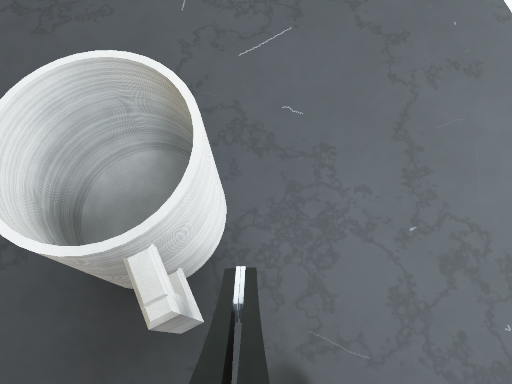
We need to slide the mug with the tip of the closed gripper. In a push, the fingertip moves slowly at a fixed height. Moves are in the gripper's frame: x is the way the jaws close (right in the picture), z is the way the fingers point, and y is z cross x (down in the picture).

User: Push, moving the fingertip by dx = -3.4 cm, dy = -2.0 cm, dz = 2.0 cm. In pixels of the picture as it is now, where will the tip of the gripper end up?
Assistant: (161, 212)

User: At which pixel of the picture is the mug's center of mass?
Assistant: (135, 201)

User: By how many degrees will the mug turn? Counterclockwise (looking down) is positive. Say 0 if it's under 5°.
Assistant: 0
